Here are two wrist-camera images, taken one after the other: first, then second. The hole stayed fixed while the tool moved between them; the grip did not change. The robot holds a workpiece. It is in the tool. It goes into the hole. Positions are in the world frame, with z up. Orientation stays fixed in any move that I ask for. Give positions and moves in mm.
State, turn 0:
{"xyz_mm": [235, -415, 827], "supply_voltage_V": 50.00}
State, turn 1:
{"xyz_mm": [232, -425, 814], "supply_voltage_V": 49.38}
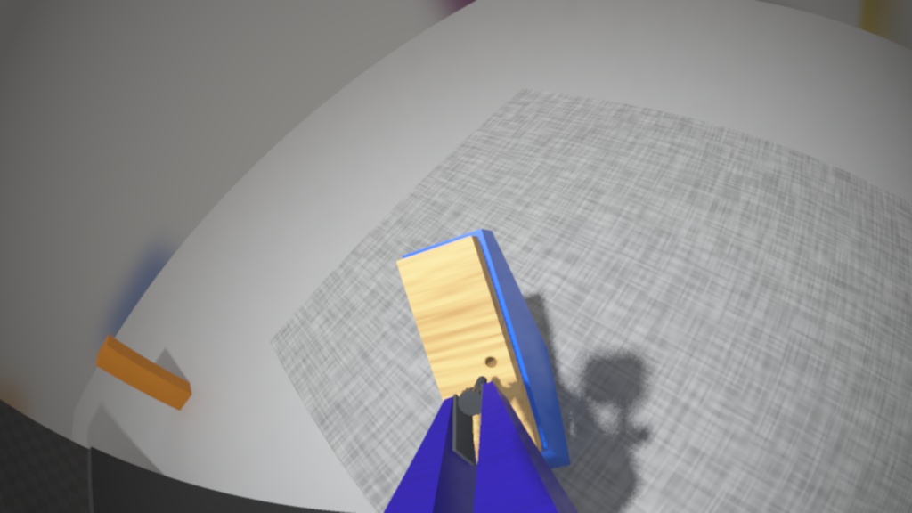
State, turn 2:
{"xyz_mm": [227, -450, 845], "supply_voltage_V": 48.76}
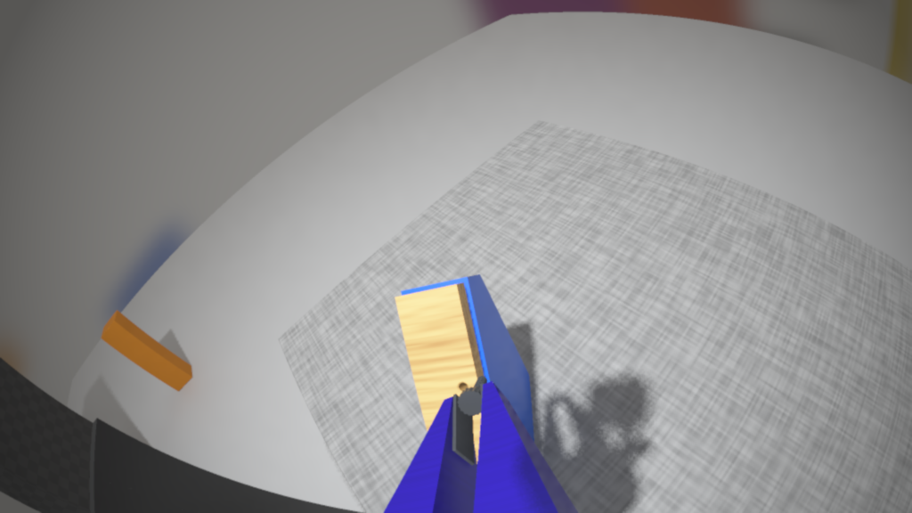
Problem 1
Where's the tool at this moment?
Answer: [227, -450, 845]
